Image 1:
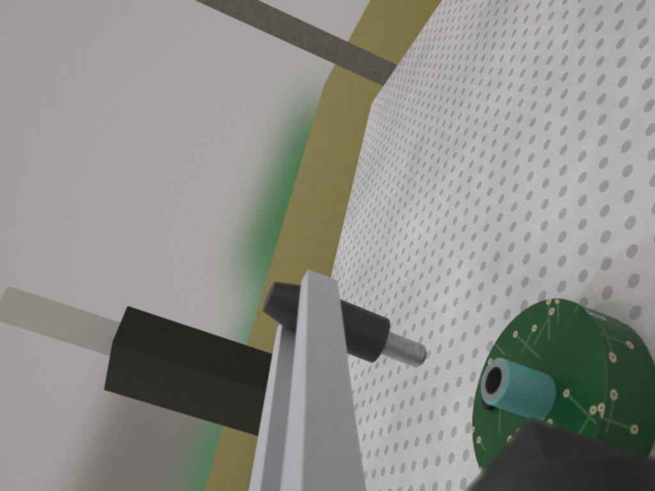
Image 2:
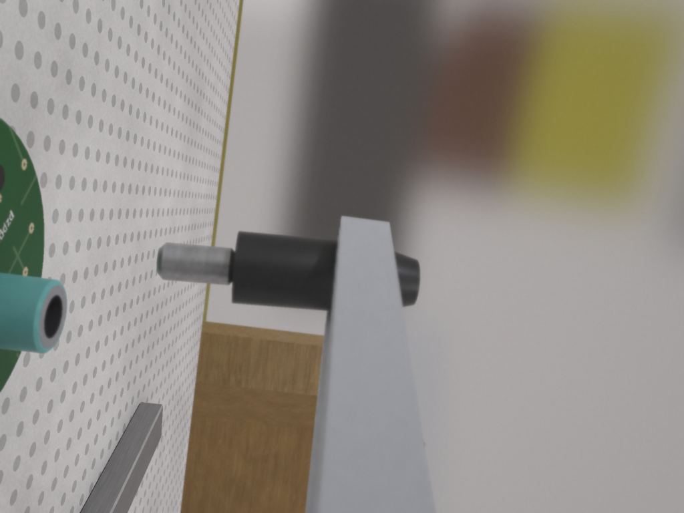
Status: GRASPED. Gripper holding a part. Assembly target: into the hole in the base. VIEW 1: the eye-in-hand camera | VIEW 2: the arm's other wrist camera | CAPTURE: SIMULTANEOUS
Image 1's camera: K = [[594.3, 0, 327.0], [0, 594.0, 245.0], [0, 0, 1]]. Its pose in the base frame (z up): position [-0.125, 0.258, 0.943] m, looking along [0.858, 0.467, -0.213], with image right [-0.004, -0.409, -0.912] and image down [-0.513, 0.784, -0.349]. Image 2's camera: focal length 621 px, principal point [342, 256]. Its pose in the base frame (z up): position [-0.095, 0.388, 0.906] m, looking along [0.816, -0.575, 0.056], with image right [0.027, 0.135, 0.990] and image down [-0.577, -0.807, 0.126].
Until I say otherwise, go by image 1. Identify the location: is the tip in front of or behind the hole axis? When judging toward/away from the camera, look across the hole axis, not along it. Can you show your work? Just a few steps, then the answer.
Image 1: tip at [422, 357], hole at [493, 380]
Image 2: tip at [159, 260], hole at [53, 316]
Let g be the gap along the axis, d the offset away from image 1's camera, and s the offset downward in image 1
s ≈ 0.4 mm
In image 1 it looks 16.1 mm out along the axis: 0.86 g + 0.52 d = 16.1
In image 2 it looks -9.8 mm across the axis (down is positive): -0.98 d - 0.18 s = -9.8
Solving: g = 12.7 mm, d = 9.9 mm
Answer: behind
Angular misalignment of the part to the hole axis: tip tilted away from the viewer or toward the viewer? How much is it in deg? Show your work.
If it were straight, the part would be seen about 66° from end-on
It's seen about 69° from end-on
Its rear end leans 69 - 66 = 3° away from the viewer, so its tip points toward the viewer
Answer: 3° toward
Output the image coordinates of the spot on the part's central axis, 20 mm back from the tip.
[343, 325]
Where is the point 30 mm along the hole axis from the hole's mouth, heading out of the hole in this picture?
[369, 336]
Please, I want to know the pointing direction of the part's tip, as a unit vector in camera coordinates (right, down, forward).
[0.91, 0.38, 0.16]
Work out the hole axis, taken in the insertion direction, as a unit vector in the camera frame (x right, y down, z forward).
[0.91, 0.35, 0.21]
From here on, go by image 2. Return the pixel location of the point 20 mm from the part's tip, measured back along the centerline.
[296, 272]
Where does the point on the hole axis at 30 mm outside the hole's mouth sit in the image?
[267, 342]
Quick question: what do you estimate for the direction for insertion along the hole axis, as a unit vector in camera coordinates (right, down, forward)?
[-0.99, -0.13, -0.06]
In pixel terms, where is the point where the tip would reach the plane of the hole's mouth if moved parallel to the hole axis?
[69, 249]
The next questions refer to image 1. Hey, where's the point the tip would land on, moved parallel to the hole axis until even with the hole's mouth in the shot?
[471, 374]
